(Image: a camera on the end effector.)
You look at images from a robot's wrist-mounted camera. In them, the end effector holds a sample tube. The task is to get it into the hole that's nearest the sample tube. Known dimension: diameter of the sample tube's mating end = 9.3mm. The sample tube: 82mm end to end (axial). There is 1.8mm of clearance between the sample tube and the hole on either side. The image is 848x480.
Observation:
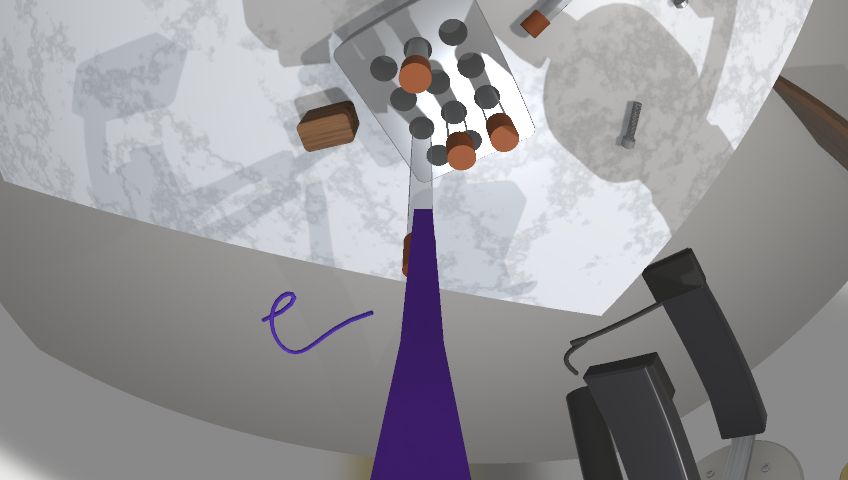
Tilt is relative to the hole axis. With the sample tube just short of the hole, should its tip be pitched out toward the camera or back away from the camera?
Back away from the camera

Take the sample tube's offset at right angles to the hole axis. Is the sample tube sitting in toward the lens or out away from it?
in

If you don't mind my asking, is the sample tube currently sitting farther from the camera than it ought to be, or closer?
closer
